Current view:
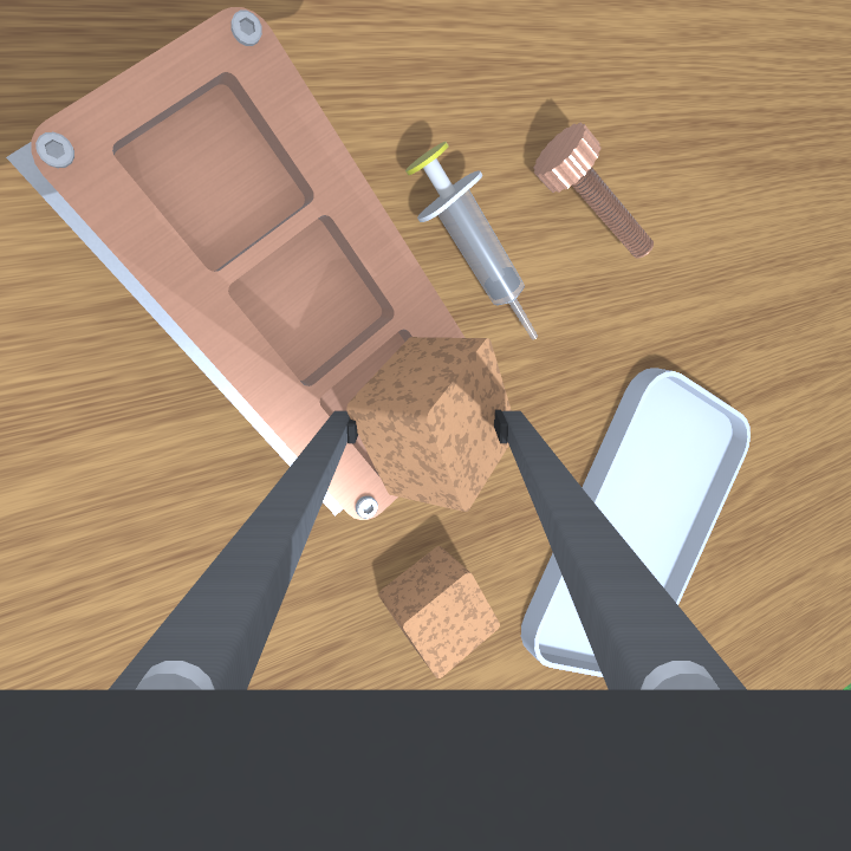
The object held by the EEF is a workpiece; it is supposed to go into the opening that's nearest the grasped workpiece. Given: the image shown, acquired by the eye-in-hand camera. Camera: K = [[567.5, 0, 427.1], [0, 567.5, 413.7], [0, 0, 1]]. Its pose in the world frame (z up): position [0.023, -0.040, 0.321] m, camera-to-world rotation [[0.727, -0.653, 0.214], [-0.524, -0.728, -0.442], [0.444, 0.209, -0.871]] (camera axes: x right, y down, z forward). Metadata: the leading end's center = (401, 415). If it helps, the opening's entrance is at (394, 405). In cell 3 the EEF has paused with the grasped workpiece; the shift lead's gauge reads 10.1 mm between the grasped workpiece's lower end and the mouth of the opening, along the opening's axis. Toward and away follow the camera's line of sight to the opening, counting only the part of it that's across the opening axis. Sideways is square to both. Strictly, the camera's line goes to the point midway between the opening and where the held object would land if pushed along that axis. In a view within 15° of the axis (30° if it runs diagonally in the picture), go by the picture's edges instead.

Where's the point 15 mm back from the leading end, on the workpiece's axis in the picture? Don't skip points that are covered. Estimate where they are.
(445, 421)

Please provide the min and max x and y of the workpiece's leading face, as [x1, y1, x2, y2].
[344, 334, 446, 498]

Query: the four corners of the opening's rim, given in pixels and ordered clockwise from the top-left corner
(316, 400), (405, 325), (462, 410), (383, 482)

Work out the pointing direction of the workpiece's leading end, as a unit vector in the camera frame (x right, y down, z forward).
[-0.81, -0.09, 0.58]

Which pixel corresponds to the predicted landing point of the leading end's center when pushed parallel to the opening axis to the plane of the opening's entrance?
(387, 408)

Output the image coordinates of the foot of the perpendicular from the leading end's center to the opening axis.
(408, 412)

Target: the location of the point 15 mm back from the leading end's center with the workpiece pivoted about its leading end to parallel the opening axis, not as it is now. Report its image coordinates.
(424, 427)

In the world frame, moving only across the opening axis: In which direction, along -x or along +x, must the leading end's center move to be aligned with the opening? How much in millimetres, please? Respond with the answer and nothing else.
+x, 2 mm

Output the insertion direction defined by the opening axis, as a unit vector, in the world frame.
[0.00, 0.00, -1.00]

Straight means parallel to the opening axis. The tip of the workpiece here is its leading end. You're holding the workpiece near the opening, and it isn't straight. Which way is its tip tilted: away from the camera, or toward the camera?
toward

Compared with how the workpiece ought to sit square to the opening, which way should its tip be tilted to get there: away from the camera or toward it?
Away from the camera

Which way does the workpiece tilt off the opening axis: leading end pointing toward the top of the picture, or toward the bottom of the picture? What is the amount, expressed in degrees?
Down, 16 degrees

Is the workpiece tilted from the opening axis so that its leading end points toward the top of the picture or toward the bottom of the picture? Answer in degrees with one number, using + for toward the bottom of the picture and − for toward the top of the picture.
16

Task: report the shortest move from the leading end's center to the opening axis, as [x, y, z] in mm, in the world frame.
[2.1, -0.6, 0.0]

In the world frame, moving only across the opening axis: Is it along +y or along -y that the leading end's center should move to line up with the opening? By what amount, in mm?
-y, 1 mm

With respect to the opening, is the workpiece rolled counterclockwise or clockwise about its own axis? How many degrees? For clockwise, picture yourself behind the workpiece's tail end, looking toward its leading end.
Clockwise, 7 degrees

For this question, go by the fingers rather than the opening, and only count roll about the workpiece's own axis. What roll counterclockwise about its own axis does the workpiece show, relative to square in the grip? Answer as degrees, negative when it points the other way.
32

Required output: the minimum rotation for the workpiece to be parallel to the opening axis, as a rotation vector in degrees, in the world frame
[-14, -24, 0]
